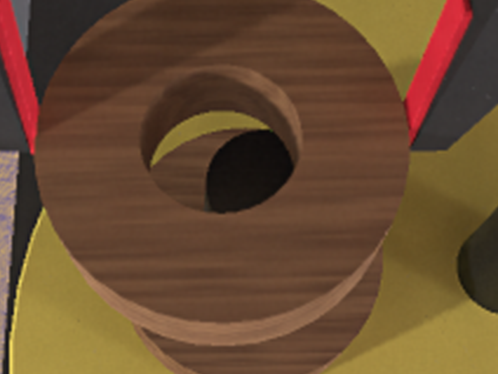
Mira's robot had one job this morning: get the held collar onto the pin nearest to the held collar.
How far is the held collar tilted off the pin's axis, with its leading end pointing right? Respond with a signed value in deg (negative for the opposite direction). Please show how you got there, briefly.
Leading end at [221, 177]
10 mm back along its center line: [221, 155]
If it were straight, that would be at [224, 154]
The difference has a component of 3.2 px left
At about 6.08 px/mm, that's 3.2 / 6.08 = 0.5 mm
Its back end leans asin(0.5 / 10) = 3° that way, so its leading end points right
Final answer: 3
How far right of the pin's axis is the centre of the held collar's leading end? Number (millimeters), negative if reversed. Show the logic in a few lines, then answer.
Leading end at [221, 177], pin at [265, 184]
Gap along the axis ≈ 4.6 mm
Pushed straight on, it lands at [220, 186]
Its miss has a component of 44.3 px left
Scale that way ≈ 5.58 px/mm
Offset = 44.3 / 5.58 = 7.9 mm
Final answer: -7.9
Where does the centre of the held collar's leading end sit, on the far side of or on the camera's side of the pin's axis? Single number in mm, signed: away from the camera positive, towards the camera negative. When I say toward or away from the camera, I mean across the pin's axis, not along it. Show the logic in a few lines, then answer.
Leading end at [221, 177], pin at [265, 184]
Gap along the axis ≈ 4.6 mm
Pushed straight on, it lands at [220, 186]
Its miss has a component of 10.3 px towards the camera
Scale that way ≈ 5.2 px/mm
Offset = 10.3 / 5.2 = 2.0 mm
Final answer: -2.0
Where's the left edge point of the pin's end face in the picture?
[206, 173]
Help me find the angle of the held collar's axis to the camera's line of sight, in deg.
21
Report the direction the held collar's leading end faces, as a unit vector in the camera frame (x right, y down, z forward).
[0.03, 0.39, 0.92]
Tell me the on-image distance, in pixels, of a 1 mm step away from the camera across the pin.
5.2
